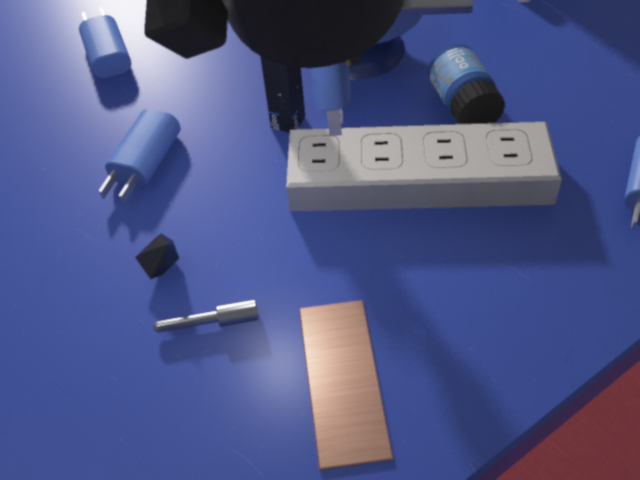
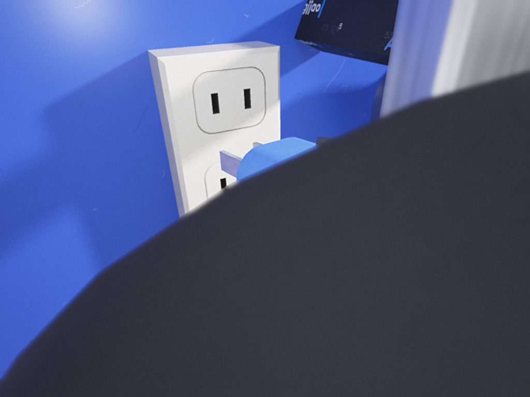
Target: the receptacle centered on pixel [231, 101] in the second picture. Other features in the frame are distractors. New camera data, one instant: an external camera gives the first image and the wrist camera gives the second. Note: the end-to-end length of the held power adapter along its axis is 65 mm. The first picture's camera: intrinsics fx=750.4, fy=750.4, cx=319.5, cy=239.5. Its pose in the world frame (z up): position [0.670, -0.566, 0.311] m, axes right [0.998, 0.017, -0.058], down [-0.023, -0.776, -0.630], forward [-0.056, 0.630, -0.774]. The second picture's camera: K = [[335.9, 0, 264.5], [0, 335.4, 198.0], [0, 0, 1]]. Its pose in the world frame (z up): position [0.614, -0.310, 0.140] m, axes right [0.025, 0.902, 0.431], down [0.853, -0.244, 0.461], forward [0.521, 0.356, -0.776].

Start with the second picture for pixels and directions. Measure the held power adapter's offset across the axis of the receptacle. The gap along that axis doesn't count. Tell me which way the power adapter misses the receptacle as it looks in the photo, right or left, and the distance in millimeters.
Left, 7.3 millimeters
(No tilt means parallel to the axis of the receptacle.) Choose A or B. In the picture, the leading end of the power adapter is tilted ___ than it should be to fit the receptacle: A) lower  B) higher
A
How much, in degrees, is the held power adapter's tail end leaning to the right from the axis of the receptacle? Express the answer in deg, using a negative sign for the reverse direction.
13
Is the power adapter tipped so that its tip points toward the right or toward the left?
Its tip points toward the left.
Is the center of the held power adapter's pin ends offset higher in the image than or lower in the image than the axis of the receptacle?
lower
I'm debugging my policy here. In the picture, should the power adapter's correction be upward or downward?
Upward
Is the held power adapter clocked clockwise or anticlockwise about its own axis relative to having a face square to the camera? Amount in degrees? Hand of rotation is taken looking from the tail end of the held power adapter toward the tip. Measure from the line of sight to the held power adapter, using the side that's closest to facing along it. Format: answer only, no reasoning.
anticlockwise, 33°
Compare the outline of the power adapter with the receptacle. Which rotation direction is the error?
Clockwise
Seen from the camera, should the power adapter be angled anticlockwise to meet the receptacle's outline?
Yes
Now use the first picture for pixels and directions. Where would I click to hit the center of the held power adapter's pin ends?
(336, 129)
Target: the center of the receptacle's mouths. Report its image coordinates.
(318, 152)
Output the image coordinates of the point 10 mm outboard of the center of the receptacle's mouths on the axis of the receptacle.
(317, 139)
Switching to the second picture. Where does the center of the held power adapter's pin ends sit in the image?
(238, 155)
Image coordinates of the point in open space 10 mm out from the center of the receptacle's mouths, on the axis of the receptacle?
(241, 107)
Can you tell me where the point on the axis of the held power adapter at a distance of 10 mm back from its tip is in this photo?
(257, 163)
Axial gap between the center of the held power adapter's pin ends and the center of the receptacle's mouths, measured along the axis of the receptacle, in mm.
24.0 mm
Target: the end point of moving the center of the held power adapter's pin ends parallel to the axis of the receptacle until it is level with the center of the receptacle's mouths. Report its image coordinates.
(215, 132)
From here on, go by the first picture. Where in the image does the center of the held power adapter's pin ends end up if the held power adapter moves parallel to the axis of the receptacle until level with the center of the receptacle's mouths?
(338, 162)
